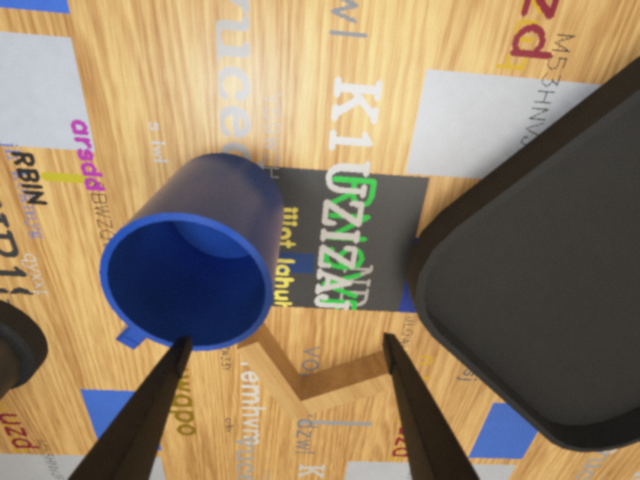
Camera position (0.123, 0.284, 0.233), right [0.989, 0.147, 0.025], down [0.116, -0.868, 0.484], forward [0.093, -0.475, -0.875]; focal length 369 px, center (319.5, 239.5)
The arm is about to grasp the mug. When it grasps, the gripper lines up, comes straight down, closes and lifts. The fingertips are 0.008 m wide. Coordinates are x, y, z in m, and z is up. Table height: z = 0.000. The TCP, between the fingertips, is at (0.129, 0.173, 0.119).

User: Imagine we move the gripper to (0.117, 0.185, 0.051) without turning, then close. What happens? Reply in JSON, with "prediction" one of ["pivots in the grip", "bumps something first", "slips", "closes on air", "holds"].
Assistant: {"prediction": "holds"}

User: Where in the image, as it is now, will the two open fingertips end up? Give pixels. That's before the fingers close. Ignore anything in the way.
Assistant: (202, 235) and (344, 234)

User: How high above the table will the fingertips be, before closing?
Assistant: 0.051 m

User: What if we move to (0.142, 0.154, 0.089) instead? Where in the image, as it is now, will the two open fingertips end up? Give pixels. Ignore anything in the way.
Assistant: (234, 329) and (388, 327)

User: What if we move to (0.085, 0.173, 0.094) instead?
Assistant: (108, 294) and (281, 292)

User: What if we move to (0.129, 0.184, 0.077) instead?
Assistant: (214, 265) and (373, 263)

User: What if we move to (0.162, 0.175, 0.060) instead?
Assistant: (281, 268) and (421, 267)

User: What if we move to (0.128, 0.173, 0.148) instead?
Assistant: (163, 404) and (393, 400)

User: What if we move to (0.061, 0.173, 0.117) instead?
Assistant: (18, 322) and (218, 320)

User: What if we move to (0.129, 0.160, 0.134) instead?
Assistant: (181, 395) and (382, 391)
